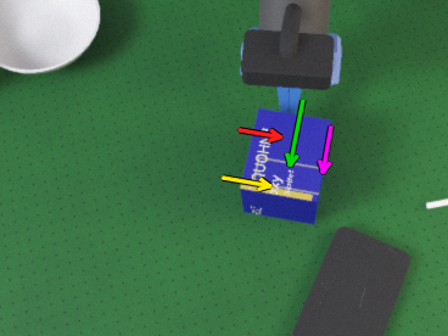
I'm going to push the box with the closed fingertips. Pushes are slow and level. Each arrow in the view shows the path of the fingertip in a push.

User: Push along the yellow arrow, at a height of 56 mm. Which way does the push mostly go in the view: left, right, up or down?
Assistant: right

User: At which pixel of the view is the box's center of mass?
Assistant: [286, 167]

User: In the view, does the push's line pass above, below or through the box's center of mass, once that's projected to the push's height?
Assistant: Below it

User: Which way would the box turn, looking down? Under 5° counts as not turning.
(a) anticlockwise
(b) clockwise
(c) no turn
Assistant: a
